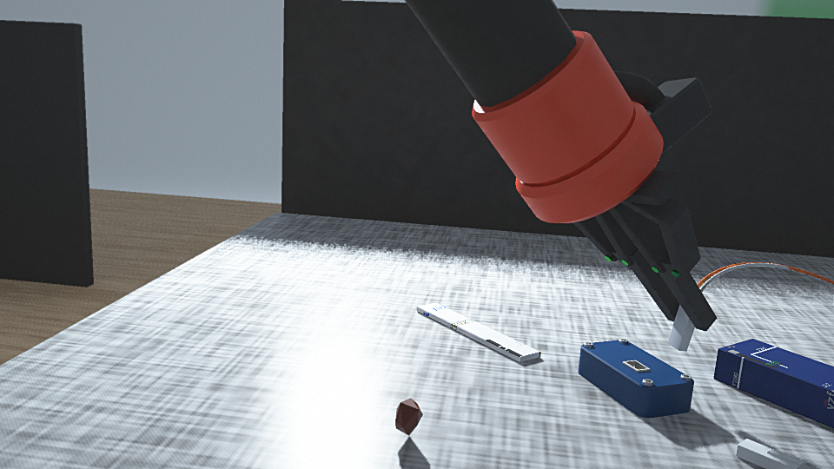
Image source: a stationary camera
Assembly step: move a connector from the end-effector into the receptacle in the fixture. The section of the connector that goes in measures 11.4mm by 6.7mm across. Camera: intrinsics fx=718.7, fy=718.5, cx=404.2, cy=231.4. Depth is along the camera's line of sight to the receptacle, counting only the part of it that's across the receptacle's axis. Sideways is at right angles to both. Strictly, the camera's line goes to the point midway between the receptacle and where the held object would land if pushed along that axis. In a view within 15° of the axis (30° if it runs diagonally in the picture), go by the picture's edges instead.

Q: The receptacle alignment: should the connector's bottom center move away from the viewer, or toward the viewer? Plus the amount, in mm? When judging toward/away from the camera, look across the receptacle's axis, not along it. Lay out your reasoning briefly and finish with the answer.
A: Bottom at [676, 346], receptacle at [636, 365]
Gap along the axis ≈ 9.8 mm
Pushed straight in, it lands at [674, 361]
Its miss has a component of 10.2 px away from the viewer
Scale that way ≈ 0.58 px/mm
Offset = 10.2 / 0.58 = 17.6 mm
Final answer: 17.6 mm toward

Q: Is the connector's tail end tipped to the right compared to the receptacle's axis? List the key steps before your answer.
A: Bottom at [676, 346]
20 mm back along its center line: [686, 317]
If it were straight, that would be at [681, 316]
The difference has a component of 5.7 px to the right
At about 1.77 px/mm, that's 5.7 / 1.77 = 3.2 mm
Its tail end leans asin(3.2 / 20) = 9° that way, so its bottom points to the left
Final answer: yes

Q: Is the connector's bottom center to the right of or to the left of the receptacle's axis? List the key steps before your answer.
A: Bottom at [676, 346], receptacle at [636, 365]
Gap along the axis ≈ 9.8 mm
Pushed straight in, it lands at [674, 361]
Its miss has a component of 37.5 px to the right
Scale that way ≈ 1.74 px/mm
Offset = 37.5 / 1.74 = 21.6 mm
Final answer: right
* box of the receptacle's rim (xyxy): [625, 360, 647, 369]
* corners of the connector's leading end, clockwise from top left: [666, 342], [675, 342], [687, 351], [678, 350]
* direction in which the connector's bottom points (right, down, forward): [-0.20, 0.94, 0.26]
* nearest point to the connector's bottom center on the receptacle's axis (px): [638, 350]
